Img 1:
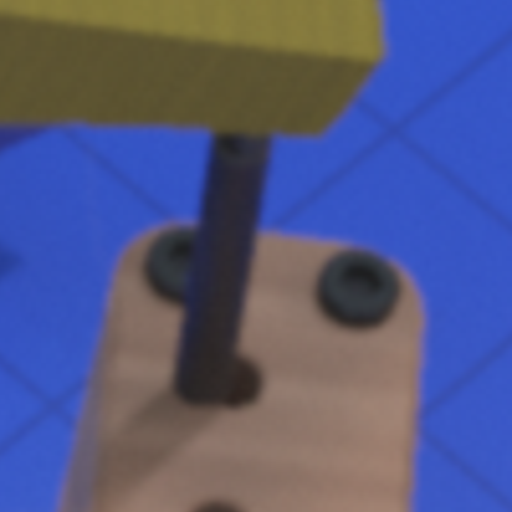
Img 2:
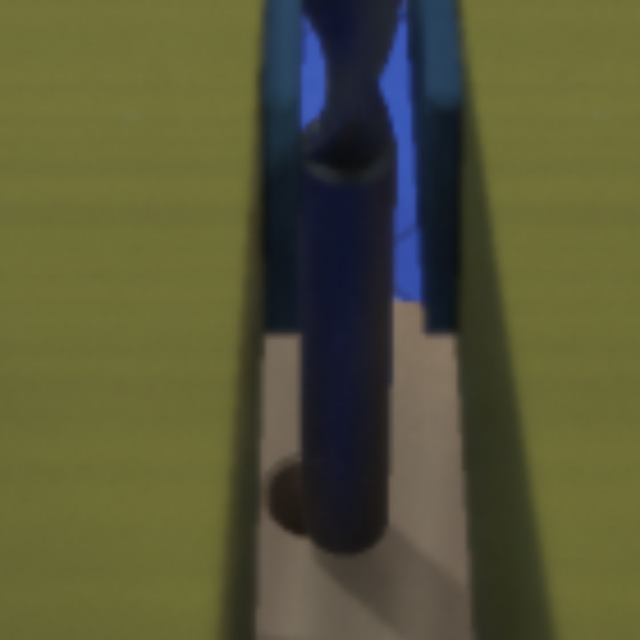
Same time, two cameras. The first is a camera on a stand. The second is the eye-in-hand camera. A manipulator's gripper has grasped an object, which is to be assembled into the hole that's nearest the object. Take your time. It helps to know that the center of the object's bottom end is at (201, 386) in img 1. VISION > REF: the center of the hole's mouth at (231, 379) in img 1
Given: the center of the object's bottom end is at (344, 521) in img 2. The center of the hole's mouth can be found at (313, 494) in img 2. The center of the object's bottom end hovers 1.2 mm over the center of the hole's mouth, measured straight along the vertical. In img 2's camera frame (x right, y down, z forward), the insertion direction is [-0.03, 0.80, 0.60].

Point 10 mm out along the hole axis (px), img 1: (251, 304)
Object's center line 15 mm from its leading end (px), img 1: (220, 268)
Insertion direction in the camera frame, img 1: [-0.07, 0.47, 0.88]
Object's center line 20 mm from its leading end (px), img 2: (346, 286)
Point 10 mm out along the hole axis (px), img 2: (318, 374)
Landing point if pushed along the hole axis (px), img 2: (344, 536)
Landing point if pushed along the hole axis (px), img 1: (198, 396)

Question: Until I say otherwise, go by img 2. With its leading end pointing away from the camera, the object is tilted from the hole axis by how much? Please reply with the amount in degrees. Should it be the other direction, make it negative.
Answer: 3

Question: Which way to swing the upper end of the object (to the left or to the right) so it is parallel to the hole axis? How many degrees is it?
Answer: Right, 1°

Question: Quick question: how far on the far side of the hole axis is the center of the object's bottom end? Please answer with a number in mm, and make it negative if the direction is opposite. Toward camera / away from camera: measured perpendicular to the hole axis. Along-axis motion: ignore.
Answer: -2.5

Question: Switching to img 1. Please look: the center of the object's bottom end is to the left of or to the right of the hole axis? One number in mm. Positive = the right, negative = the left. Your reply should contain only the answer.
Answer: -2.0

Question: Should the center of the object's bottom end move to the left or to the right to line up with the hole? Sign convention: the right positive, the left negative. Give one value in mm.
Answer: 2.0
